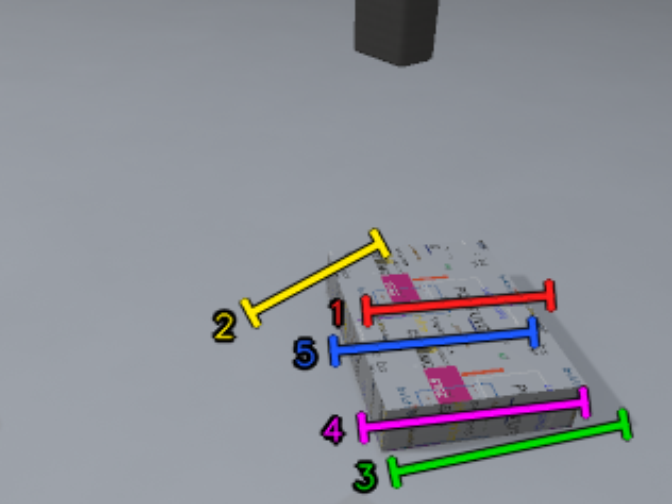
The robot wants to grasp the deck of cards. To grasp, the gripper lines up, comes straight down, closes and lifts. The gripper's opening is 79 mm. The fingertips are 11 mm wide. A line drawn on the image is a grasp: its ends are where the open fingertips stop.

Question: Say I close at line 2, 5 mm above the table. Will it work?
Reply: No.
